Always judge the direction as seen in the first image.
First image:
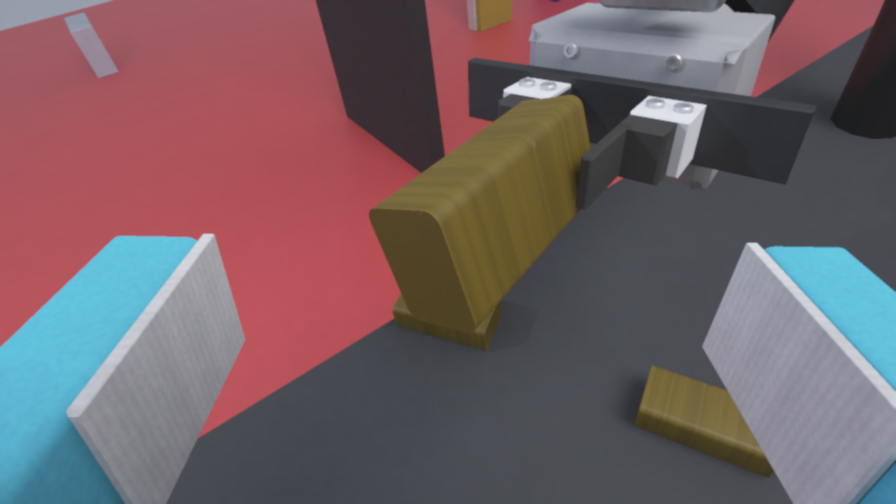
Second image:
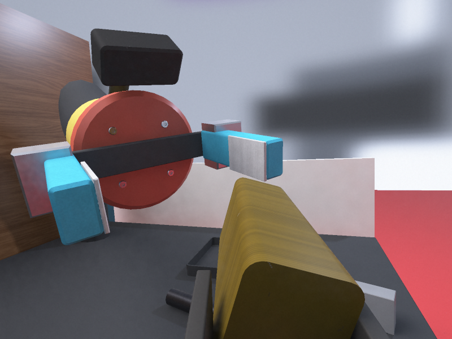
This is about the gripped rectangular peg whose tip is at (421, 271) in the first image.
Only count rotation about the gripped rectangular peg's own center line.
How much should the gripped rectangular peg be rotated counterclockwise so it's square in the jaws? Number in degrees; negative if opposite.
-15.7
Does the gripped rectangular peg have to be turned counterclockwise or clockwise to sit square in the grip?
clockwise
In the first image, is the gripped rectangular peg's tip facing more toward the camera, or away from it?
toward
